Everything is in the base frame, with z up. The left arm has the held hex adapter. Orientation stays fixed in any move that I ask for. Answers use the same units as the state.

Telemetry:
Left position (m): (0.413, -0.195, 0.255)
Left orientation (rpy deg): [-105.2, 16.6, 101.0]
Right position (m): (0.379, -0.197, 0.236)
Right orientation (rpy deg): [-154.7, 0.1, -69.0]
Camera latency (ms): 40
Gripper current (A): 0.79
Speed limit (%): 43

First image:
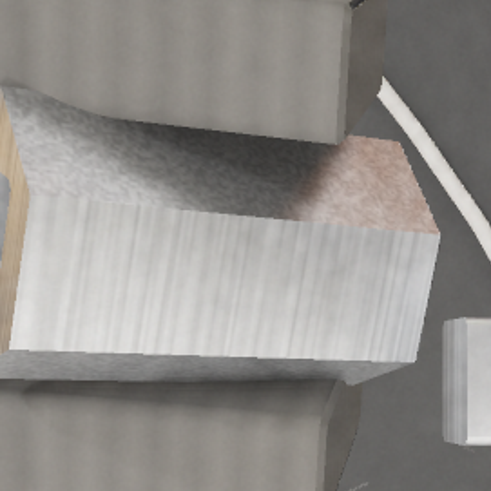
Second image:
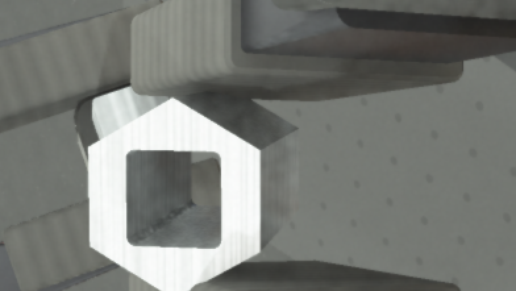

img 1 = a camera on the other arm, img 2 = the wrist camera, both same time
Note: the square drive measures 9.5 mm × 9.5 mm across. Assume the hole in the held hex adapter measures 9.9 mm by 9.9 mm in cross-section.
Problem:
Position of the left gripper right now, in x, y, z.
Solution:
(0.413, -0.195, 0.255)
